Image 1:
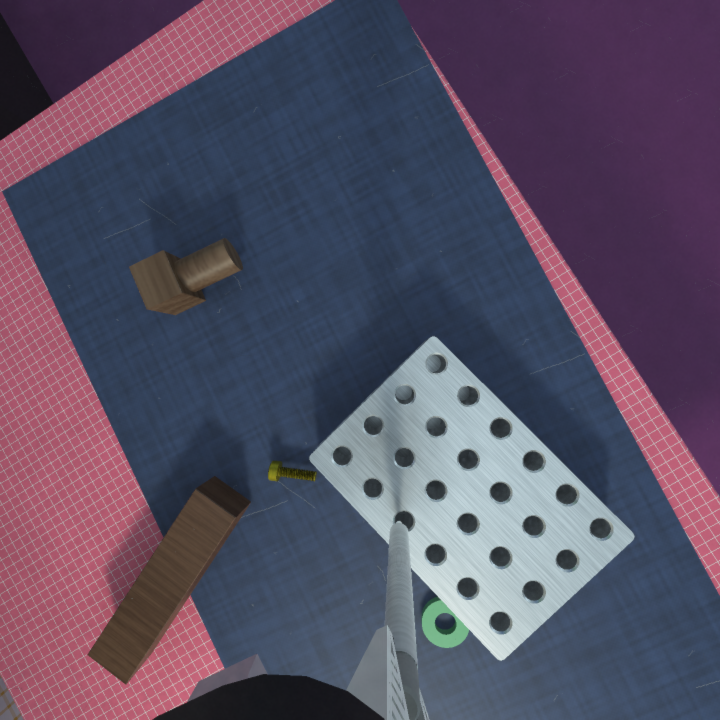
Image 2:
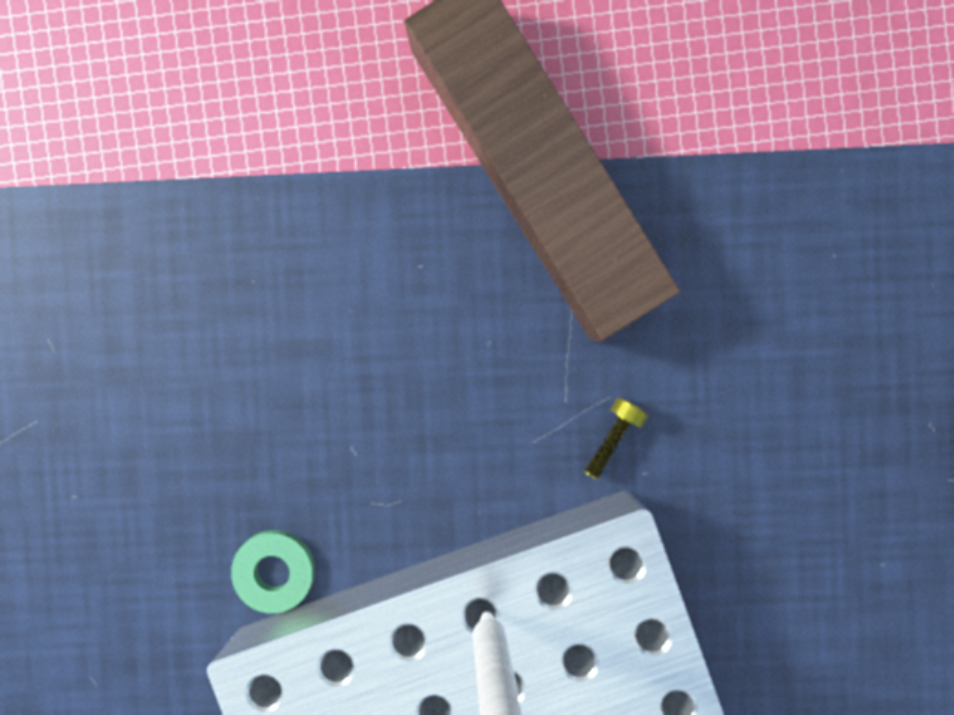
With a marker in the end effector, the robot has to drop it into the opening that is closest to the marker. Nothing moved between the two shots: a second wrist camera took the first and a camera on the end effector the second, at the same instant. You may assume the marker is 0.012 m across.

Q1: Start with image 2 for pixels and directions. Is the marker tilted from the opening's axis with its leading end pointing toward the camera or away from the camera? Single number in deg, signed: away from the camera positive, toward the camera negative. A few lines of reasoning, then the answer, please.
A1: If it were straight, the marker would be seen about 24° from end-on
It's seen about 25° from end-on
Its rear end leans 25 - 24 = 1° away from the camera, so its leading end points toward the camera
Final answer: -1

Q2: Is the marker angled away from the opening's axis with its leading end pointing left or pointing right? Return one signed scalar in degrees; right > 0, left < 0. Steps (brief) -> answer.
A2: Leading end at (486, 610)
50 mm back along its center line: (496, 680)
If it were straight, that would be at (486, 679)
The difference has a component of 9.5 px right
At about 3.12 px/mm, that's 9.5 / 3.12 = 3.0 mm
Its rear end leans asin(3.0 / 50) = 3° that way, so its leading end points left
Final answer: -3

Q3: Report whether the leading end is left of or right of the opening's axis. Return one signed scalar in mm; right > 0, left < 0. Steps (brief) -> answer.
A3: Leading end at (486, 610), opening at (480, 616)
Gap along the axis ≈ 1.3 mm
Pushed straight in, it lands at (486, 609)
Its miss has a component of 5.7 px right
Scale that way ≈ 2.48 px/mm
Offset = 5.7 / 2.48 = 2.3 mm
Final answer: +2.3

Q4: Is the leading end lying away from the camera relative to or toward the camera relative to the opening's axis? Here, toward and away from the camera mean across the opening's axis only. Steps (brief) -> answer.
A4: Image 2: leading end at (486, 610), opening at (480, 616)
Image 1: leading end at (398, 520), opening at (403, 521)
Let g be the gap along the axis, d the offset away from image 2's camera, and s the offset to the right in image 2
s ≈ 2.3 mm
In image 2 it looks -2.1 mm out along the axis: 0.41 g + 0.91 d - 0.01 s = -2.1
In image 1 it looks -0.6 mm out along the axis: 0.41 g - 0.31 d - 0.86 s = -0.6
Solving: g = 1.2 mm, d = -2.8 mm
Final answer: toward
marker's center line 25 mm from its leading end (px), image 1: (399, 536)
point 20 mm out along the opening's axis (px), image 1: (405, 535)
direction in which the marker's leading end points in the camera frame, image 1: [0.09, 0.08, 0.99]
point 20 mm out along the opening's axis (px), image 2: (480, 640)
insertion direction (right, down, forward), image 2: [0.01, -0.03, 1.00]
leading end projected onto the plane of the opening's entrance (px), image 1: (398, 520)

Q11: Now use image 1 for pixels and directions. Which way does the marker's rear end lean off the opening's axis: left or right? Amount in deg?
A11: 1° left
